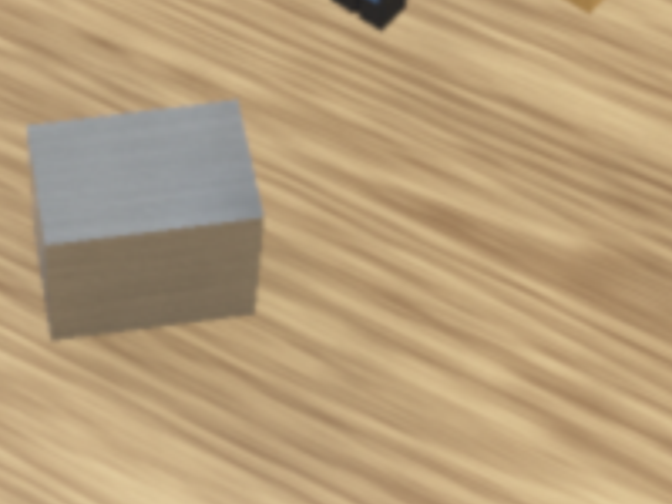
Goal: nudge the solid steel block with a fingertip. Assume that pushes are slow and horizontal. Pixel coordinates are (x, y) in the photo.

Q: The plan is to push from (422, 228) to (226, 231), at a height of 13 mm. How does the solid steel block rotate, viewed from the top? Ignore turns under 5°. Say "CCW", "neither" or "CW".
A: neither
